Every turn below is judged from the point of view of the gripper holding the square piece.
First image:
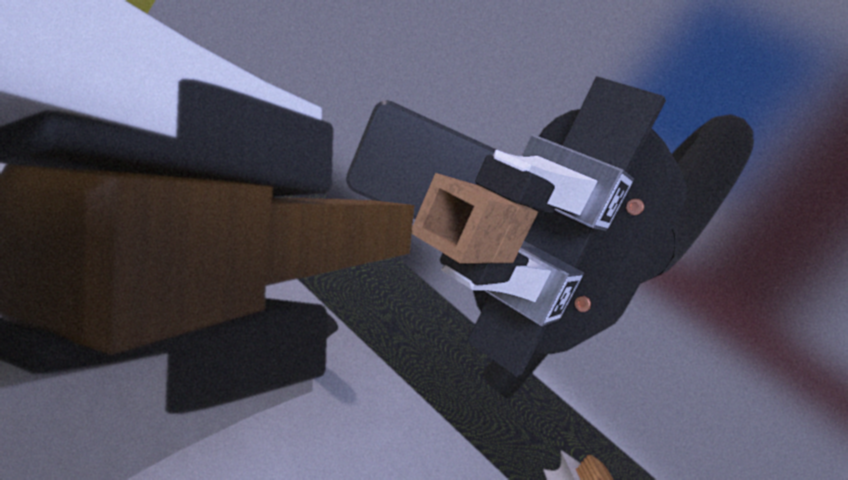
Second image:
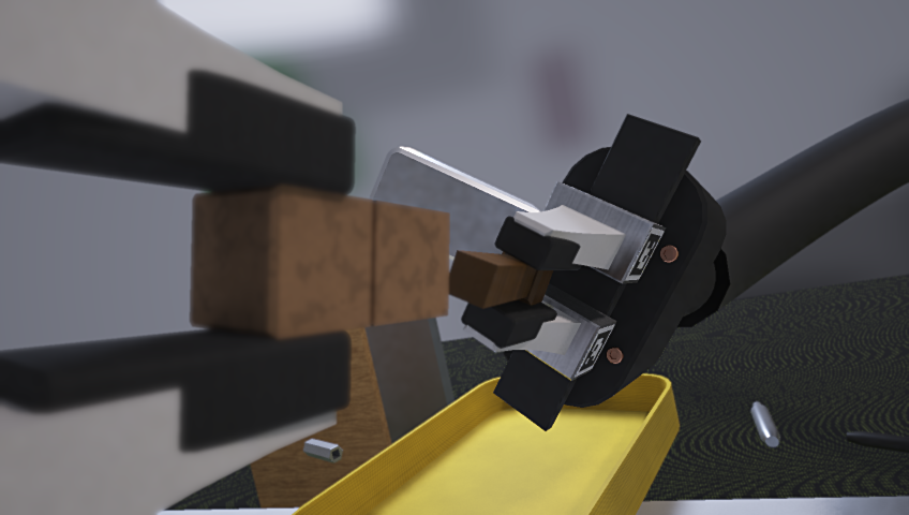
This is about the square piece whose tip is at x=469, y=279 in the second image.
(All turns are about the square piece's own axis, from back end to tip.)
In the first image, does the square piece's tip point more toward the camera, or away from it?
Away

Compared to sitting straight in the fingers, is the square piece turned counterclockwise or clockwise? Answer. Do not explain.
Clockwise
